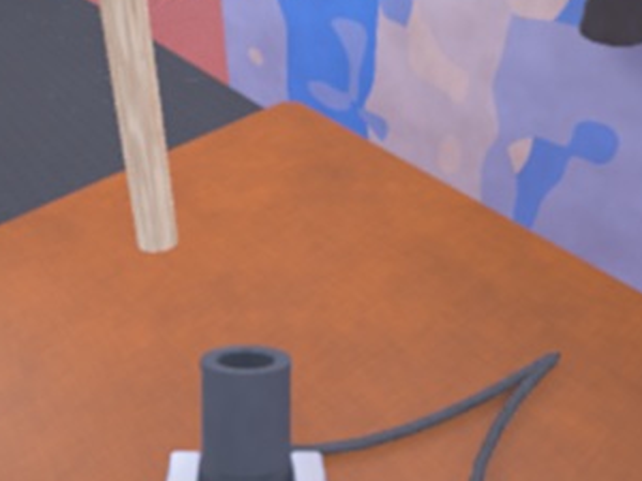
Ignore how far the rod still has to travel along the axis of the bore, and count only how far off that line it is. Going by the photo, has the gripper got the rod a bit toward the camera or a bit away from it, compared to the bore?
A bit away from the camera, 27 mm.
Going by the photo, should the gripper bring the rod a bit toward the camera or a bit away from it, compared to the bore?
A bit toward the camera, 27 mm.
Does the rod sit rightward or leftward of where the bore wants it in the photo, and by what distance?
Leftward, 17 mm
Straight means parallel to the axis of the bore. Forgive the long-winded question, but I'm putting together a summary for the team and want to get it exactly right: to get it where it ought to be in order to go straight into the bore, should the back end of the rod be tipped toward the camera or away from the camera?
Away
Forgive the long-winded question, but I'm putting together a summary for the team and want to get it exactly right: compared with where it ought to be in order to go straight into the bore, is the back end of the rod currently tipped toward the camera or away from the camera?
Toward
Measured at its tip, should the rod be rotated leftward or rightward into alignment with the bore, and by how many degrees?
Leftward, 5.7°
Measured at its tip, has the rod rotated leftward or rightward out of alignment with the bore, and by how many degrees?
Rightward, 5.7°
